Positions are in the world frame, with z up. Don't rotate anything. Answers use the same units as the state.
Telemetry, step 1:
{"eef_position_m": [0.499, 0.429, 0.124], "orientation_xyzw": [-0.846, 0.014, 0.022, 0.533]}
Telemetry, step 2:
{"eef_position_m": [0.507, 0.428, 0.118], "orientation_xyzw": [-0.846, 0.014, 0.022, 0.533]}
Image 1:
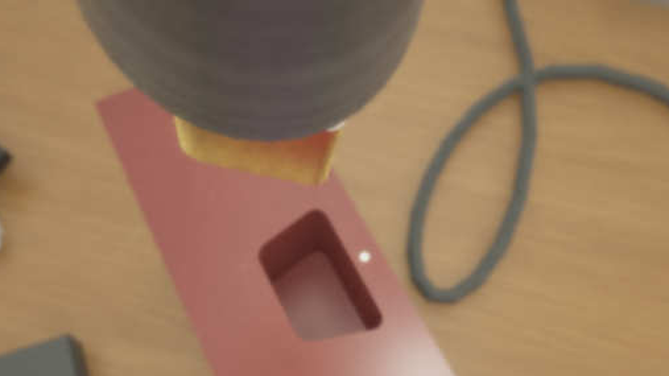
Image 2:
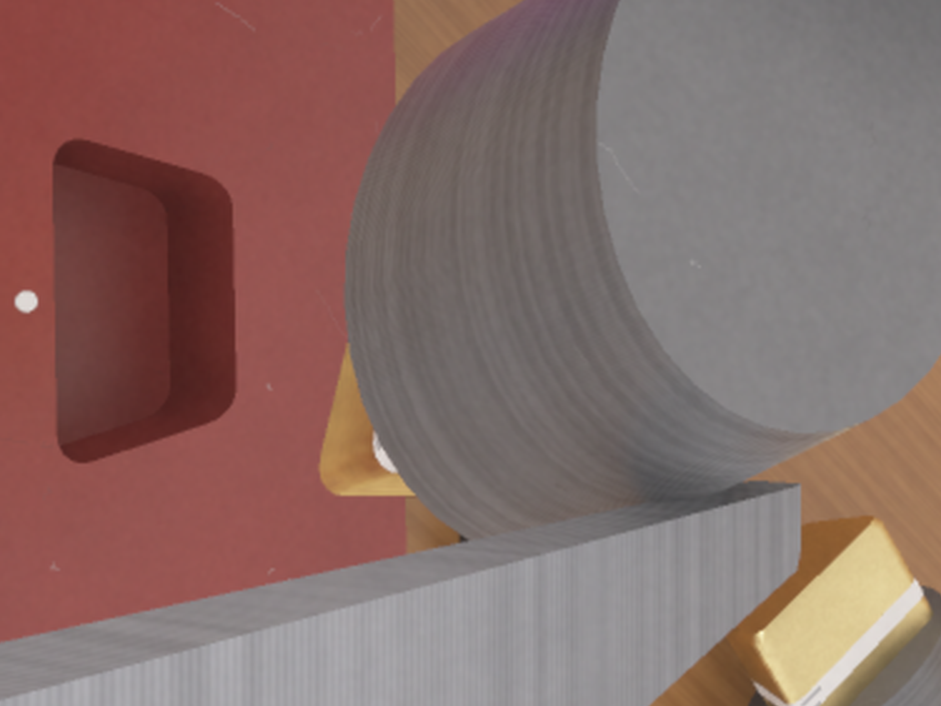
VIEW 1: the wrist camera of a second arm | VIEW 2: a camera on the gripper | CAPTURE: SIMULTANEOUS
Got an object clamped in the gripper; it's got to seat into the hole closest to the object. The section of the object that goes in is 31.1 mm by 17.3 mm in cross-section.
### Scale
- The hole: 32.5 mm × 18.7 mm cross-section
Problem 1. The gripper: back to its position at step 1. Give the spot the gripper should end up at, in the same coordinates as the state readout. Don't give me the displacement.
[0.499, 0.429, 0.124]
